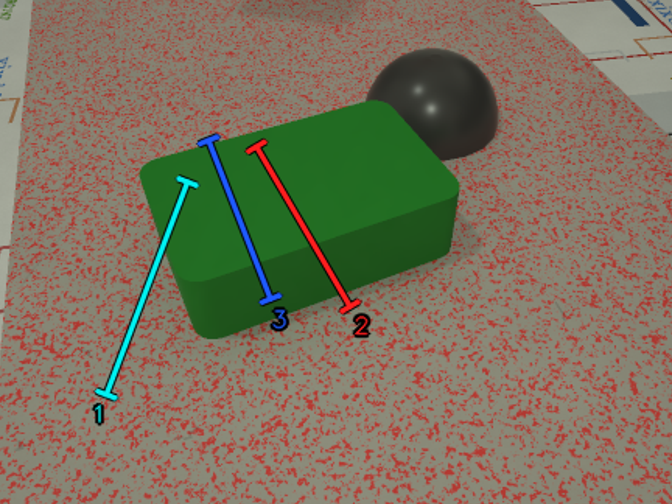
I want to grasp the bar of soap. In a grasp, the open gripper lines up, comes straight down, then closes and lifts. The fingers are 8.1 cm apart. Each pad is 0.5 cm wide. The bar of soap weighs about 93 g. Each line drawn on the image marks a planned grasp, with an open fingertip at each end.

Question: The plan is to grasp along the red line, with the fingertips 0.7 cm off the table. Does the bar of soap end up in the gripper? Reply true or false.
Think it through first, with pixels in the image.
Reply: Open fingertips: (256, 146) and (350, 306)
Way in: clear.
The fingers overlap it by 1.8 cm from their tips.
Width at the pads: 5.4 cm
Once gripped, the pads press on it head-on.
Weight: about 93 g
Center of mass: (300, 208), 0.1 cm horizontally from the middle of where it's gripped
The pads can hold that.
Answer: true
